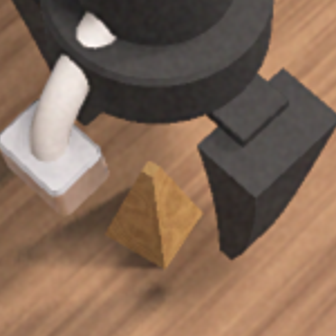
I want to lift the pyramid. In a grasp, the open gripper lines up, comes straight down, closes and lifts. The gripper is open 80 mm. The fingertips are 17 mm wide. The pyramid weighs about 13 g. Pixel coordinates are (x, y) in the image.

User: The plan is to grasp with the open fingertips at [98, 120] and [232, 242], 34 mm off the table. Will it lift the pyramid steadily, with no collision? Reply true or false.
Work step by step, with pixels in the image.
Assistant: Way in: clear.
The fingers overlap it by 21 mm from their tips.
Width at the pads: 16 mm
Once gripped, the pads press on it about 15° from head-on.
Weight: about 13 g
Center of mass: [153, 208], 3 mm horizontally from the middle of where it's gripped
The pads can hold that.
Answer: true
